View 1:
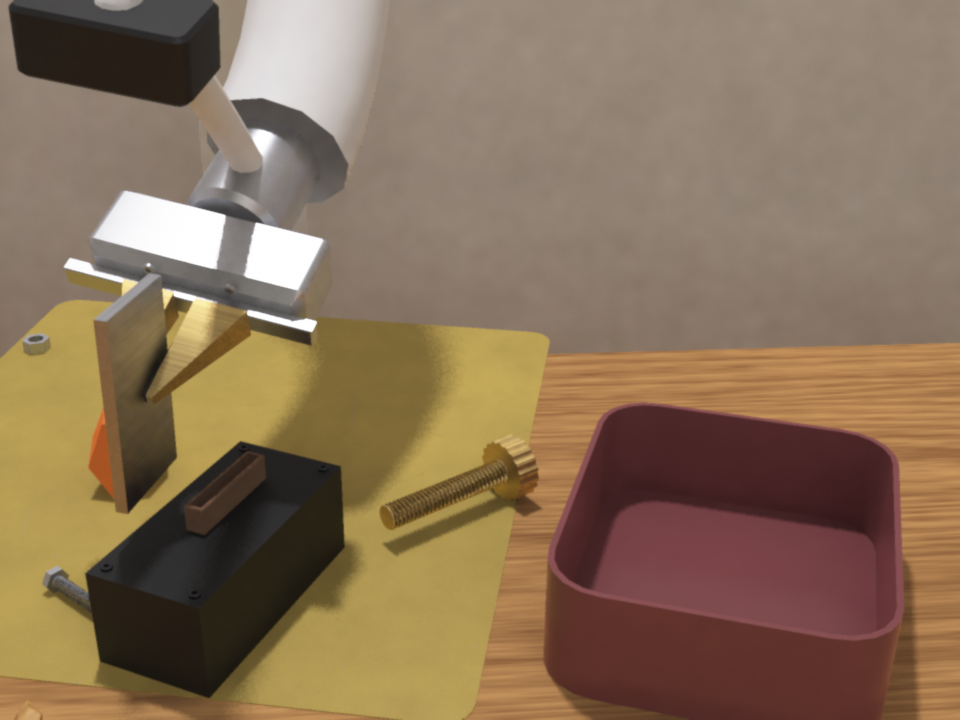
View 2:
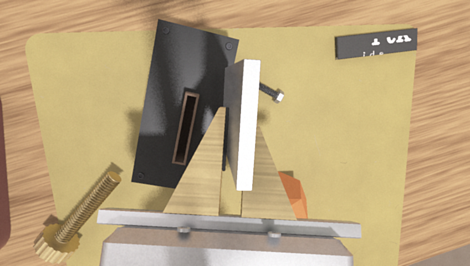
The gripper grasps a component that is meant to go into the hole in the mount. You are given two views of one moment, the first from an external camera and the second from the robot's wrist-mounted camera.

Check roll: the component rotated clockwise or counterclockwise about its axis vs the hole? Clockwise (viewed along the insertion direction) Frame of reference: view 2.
counterclockwise

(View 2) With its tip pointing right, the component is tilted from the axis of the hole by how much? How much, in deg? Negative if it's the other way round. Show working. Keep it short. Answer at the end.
Tip at (227, 103)
50 mm back along its center line: (237, 114)
If it were straight, that would be at (240, 115)
The difference has a component of 3.7 px left
At about 2.37 px/mm, that's 3.7 / 2.37 = 1.6 mm
Its back end leans asin(1.6 / 50) = 2° that way, so its tip points right
Answer: +2

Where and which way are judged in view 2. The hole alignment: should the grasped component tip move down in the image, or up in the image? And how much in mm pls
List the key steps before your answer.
Tip at (227, 103), hole at (185, 129)
Gap along the axis ≈ 4.5 mm
Pushed straight in, it lands at (226, 103)
Its miss has a component of 26.0 px up in the image
Scale that way ≈ 1.63 px/mm
Offset = 26.0 / 1.63 = 16.0 mm
Answer: 16.0 mm down

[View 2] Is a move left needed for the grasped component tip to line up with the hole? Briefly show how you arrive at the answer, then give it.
Tip at (227, 103), hole at (185, 129)
Gap along the axis ≈ 4.5 mm
Pushed straight in, it lands at (226, 103)
Its miss has a component of 42.0 px right
Scale that way ≈ 1.65 px/mm
Offset = 42.0 / 1.65 = 25.5 mm
Answer: yes

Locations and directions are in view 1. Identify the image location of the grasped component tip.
(147, 484)

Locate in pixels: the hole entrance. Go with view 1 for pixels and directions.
(225, 479)

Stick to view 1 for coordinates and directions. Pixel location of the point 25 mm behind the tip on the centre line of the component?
(141, 429)

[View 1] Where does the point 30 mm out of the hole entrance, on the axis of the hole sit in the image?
(218, 413)

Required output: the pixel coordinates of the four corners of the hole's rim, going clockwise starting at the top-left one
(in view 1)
(188, 504), (247, 452), (259, 455), (200, 507)

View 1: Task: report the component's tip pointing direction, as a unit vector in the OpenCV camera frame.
[-0.04, 0.88, 0.47]

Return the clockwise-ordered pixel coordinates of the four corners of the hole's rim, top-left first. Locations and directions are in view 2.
(187, 95), (196, 97), (183, 163), (174, 161)

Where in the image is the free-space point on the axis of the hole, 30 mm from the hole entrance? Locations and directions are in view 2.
(183, 141)

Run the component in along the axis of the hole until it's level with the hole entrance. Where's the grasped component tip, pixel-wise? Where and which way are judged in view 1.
(148, 493)
